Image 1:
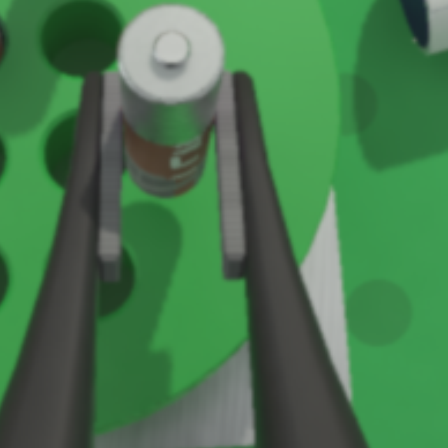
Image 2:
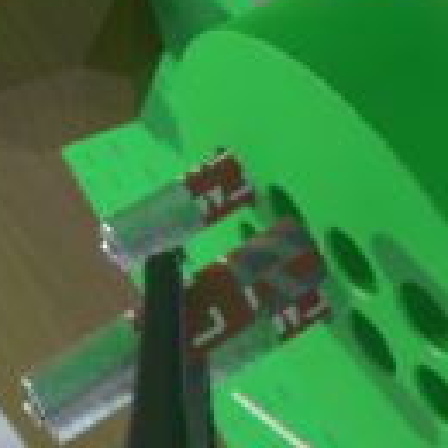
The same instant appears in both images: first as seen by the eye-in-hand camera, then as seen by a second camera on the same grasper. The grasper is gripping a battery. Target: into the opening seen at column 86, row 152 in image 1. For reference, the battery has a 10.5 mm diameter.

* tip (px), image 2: x=306, y=248
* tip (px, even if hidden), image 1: x=165, y=160
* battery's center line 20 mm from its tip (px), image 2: x=190, y=318
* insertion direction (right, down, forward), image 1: [0.02, 0.41, 0.91]
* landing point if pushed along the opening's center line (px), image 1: x=165, y=174
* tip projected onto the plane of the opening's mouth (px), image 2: x=352, y=220
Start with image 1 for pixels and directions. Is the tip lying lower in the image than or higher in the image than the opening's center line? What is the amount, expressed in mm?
3.1 mm lower
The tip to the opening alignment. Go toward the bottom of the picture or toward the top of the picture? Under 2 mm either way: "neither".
up
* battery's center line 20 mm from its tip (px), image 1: x=168, y=119
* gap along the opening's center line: 8.1 mm
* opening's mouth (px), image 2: x=350, y=264
